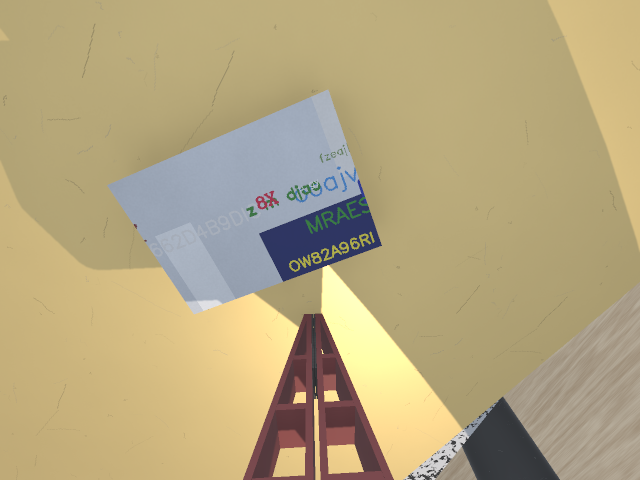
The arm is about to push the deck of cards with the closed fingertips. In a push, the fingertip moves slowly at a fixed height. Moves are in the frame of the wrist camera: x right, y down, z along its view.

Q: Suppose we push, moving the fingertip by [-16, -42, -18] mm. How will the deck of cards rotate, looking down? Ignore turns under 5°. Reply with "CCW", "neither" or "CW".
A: neither

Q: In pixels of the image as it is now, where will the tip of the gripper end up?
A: [277, 244]

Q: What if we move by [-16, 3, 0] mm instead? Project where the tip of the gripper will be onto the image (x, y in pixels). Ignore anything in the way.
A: [281, 332]

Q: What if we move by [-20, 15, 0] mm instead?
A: [274, 356]

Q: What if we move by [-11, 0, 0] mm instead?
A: [292, 327]

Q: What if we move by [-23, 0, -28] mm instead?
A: [256, 347]
